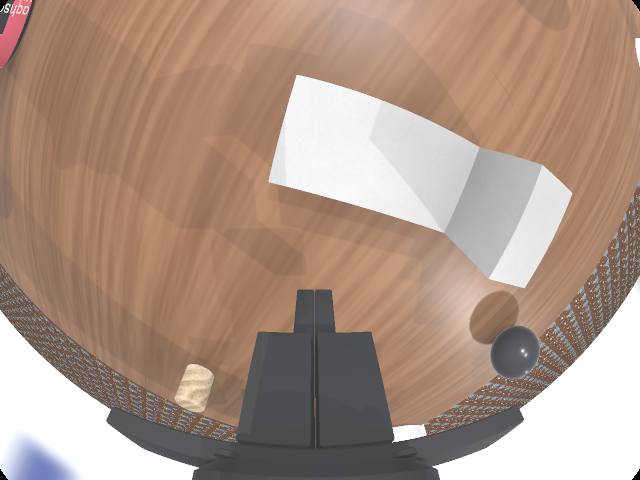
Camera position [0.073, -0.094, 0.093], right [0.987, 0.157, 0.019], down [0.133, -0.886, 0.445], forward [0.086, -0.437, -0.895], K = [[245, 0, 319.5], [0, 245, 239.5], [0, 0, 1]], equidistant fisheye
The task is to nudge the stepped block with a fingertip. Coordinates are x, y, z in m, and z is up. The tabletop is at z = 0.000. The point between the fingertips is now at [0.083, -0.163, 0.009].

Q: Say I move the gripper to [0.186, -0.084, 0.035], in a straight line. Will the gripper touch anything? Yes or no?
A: Yes
